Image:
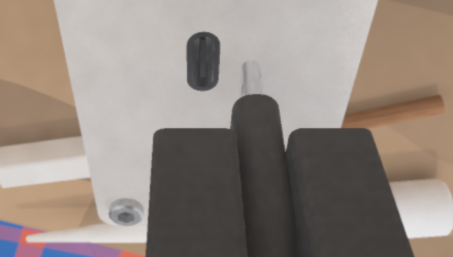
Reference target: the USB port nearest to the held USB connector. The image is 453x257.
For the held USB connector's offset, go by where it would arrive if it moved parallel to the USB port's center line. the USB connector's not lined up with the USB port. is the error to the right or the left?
to the right
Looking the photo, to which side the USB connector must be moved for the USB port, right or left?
Left
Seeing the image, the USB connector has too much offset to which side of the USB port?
The right
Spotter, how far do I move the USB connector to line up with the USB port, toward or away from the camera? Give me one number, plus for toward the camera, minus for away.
+1.8 mm
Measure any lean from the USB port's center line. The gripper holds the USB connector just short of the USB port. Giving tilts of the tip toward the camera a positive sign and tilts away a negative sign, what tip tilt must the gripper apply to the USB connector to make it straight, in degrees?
-6°
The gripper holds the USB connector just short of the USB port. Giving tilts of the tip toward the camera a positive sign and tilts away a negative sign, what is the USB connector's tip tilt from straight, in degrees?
+6°
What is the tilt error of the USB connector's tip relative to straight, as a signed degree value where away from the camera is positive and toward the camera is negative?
-6°
